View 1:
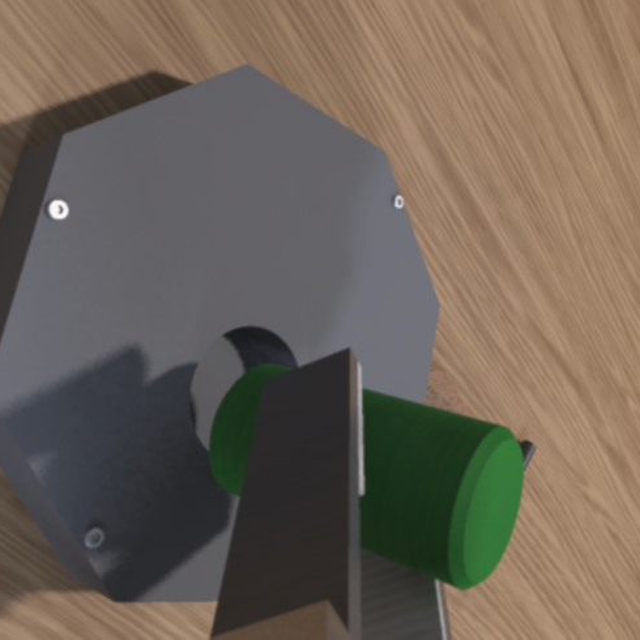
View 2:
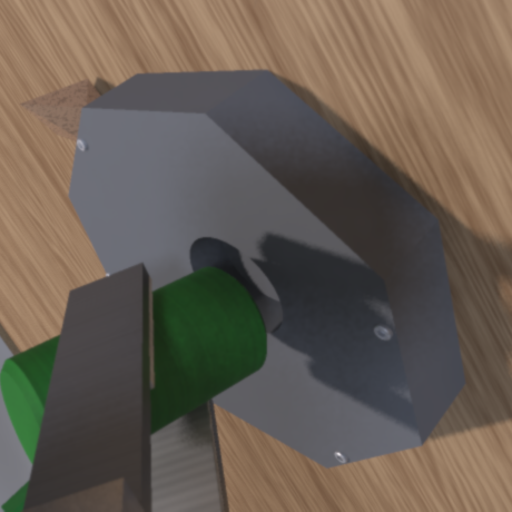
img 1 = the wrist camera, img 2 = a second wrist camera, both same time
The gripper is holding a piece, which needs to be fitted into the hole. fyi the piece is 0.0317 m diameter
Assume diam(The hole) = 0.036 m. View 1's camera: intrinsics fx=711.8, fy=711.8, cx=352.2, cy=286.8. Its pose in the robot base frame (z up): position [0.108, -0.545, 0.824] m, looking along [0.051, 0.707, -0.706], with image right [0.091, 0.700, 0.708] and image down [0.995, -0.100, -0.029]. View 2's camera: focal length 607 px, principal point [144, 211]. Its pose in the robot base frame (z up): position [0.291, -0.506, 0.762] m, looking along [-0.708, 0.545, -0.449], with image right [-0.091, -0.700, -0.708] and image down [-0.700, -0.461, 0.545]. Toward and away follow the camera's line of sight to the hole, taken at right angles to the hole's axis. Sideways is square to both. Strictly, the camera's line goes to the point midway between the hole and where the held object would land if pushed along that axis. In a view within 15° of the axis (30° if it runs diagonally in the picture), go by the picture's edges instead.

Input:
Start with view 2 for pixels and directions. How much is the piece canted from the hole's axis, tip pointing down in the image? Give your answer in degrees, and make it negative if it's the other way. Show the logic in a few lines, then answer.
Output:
Tip at [231, 317]
50 mm back along its center line: [75, 400]
If it were straight, that would be at [99, 445]
The difference has a component of 49.0 px up in the image
At about 4.22 px/mm, that's 49.0 / 4.22 = 11.6 mm
Its back end leans asin(11.6 / 50) = 13° that way, so its tip points down in the image
So: +13
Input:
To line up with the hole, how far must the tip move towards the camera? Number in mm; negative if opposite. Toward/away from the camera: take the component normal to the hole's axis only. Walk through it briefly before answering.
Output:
View 2: tip at [231, 317], hole at [233, 286]
View 1: tip at [251, 426], hole at [249, 394]
Let g be the gap along the axis, d the offset away from view 2's camera, and s the offset downward in view 2
s ≈ 6.0 mm
In view 2 it looks 6.4 mm out along the axis: 0.88 g + 0.48 d - 0.01 s = 6.4
In view 1 it looks 7.5 mm across the axis (down is positive): -0.99 d - 0.12 s = 7.5
Solving: g = 11.9 mm, d = -8.3 mm
So: -8.3
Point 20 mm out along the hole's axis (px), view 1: [299, 401]
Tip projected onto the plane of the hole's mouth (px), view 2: [258, 291]
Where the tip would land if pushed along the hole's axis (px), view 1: [223, 421]
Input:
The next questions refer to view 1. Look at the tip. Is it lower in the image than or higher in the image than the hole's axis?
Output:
Lower
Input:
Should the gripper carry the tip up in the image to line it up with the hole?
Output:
Yes
